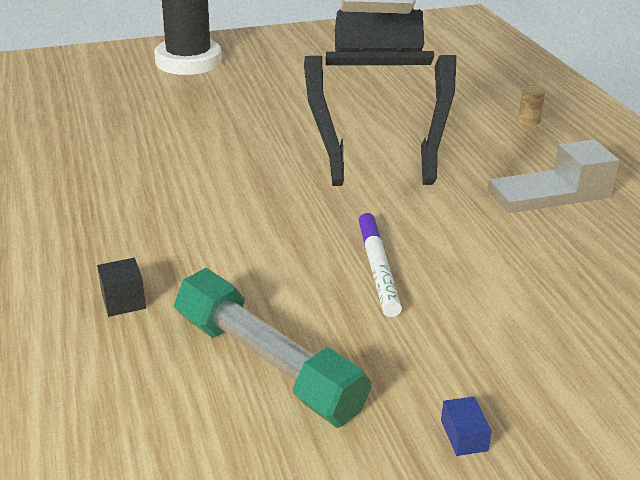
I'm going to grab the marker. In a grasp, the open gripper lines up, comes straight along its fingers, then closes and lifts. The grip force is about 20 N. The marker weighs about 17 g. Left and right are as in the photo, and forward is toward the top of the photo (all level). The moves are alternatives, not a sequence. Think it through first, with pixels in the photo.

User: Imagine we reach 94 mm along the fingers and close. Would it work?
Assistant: Open fingertips: (346, 289) and (429, 288)
Their height above the table: 16 mm
Way in: clear.
The fingers overlap it by 11 mm from their tips.
Width at the pads: 15 mm
Once gripped, the pads press on it about 5° from head-on.
Weight: about 17 g
Center of mass: (378, 261)
The pads can hold that.
Answer: Yes

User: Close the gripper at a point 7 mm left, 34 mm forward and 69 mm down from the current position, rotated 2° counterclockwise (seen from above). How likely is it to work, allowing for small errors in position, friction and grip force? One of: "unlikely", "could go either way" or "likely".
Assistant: Open fingertips: (333, 228) and (407, 225)
Their height above the table: 14 mm
Way in: clear.
The fingers overlap it by 14 mm from their tips.
Width at the pads: 15 mm
Once gripped, the pads press on it head-on.
Weight: about 17 g
Center of mass: (378, 261)
The pads can hold that.
Answer: likely

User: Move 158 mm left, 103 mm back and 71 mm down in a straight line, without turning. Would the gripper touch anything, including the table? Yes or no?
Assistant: Path of the gripper's tip: (384, 182) to (193, 318)
Height above the table: 82 mm to 11 mm
After 133 mm, a finger hits the dumbbell at (207, 269).
Answer: Yes

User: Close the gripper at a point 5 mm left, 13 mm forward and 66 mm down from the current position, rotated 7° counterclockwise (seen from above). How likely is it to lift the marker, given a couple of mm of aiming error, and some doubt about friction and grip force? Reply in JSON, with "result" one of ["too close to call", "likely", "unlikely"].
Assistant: Open fingertips: (335, 239) and (410, 233)
Their height above the table: 16 mm
Way in: clear.
The fingers overlap it by 11 mm from their tips.
Width at the pads: 15 mm
Once gripped, the pads press on it about 5° from head-on.
Weight: about 17 g
Center of mass: (378, 261)
The pads can hold that.
Answer: {"result": "likely"}

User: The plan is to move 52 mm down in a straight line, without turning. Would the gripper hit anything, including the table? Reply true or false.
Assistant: Path of the gripper's tip: (384, 182) to (381, 231)
Height above the table: 82 mm to 30 mm
Nothing is in the way.
Answer: false

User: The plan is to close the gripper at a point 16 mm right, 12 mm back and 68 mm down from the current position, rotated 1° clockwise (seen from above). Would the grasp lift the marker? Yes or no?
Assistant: Open fingertips: (359, 254) and (437, 253)
Their height above the table: 15 mm
Way in: clear.
The fingers overlap it by 13 mm from their tips.
Width at the pads: 16 mm
Once gripped, the pads press on it about 5° from head-on.
Weight: about 17 g
Center of mass: (378, 261)
The pads can hold that.
Answer: Yes
